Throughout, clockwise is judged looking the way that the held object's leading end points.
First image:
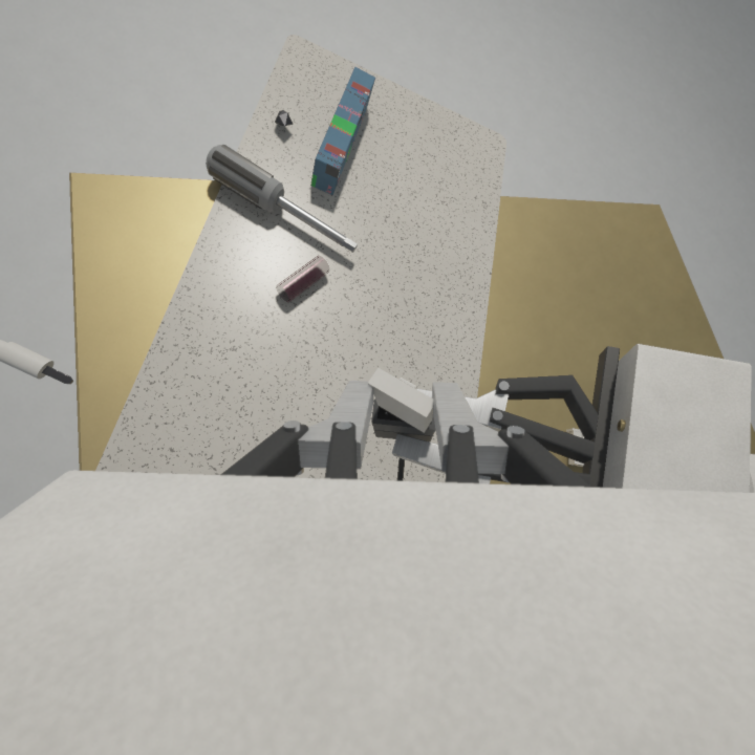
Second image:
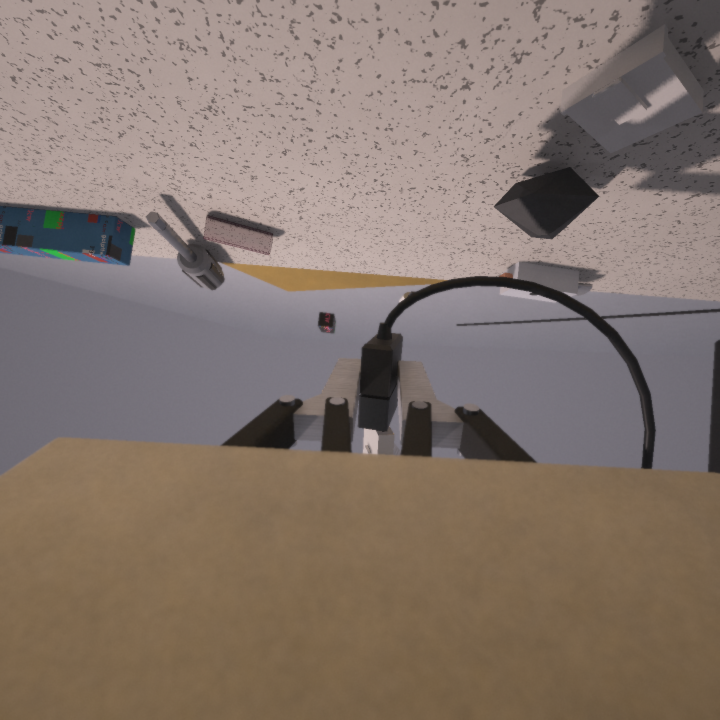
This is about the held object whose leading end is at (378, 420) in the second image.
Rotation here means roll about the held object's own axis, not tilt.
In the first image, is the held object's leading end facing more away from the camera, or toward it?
away

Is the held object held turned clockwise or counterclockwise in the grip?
clockwise
